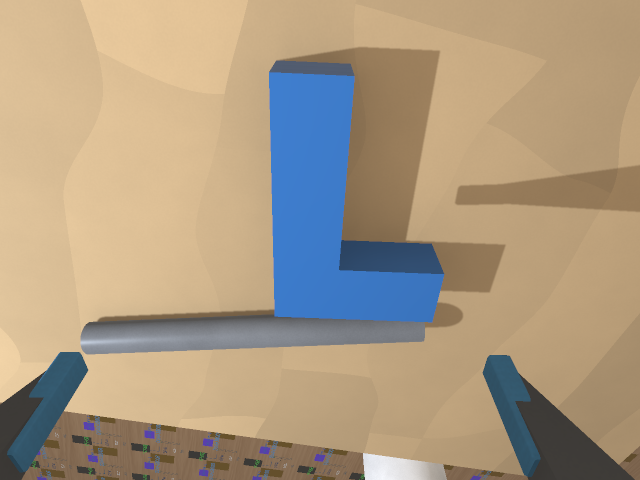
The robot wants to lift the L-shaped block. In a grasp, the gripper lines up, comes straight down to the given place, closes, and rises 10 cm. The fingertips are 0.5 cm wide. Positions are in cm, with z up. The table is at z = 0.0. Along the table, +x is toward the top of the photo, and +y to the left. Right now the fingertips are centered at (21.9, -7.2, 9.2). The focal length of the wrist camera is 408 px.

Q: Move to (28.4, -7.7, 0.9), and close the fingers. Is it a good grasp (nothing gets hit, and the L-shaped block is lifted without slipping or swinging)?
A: No.

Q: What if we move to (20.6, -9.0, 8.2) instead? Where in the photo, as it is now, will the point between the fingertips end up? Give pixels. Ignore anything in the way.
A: (346, 365)

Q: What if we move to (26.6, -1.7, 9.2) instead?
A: (5, 203)

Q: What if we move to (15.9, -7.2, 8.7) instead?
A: (293, 466)

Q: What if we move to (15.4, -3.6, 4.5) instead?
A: (219, 379)
